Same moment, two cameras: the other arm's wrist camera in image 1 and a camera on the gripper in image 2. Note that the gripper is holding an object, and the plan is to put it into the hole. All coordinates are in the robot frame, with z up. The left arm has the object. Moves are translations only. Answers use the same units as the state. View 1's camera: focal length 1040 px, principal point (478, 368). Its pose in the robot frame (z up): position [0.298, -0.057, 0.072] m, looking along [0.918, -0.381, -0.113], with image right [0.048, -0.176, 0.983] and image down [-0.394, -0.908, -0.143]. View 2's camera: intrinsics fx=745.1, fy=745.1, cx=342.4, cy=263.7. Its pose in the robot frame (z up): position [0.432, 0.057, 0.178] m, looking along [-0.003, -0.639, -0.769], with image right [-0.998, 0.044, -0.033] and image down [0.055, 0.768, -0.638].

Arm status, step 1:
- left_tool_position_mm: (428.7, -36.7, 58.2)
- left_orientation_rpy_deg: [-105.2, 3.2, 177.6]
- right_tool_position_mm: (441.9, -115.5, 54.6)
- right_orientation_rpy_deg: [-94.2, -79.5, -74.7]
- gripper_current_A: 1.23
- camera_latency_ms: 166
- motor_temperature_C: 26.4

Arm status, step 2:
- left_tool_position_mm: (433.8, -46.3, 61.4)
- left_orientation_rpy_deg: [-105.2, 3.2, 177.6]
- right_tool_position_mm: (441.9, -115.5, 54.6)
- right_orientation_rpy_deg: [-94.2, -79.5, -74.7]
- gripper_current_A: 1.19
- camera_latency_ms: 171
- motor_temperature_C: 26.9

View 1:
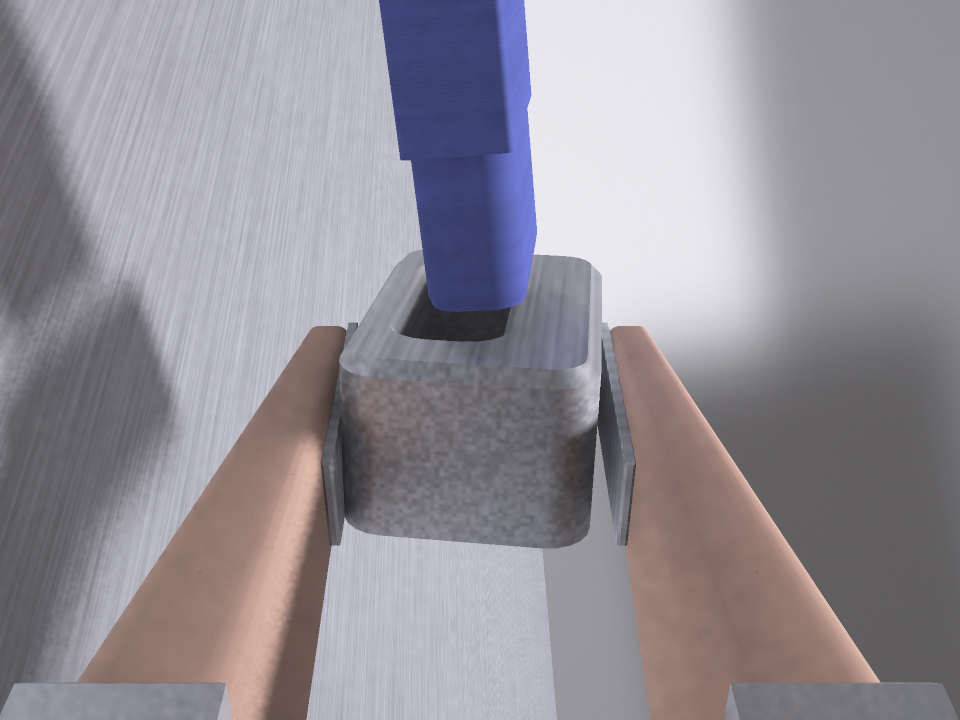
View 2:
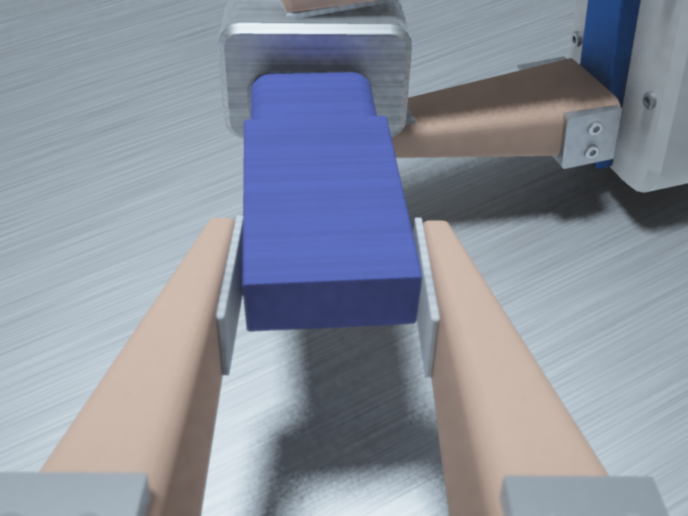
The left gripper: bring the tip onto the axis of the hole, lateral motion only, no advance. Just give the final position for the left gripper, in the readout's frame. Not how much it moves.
(433.8, -45.6, 57.9)

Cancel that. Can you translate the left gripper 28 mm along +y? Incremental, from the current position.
(0.0, 28.0, 0.0)
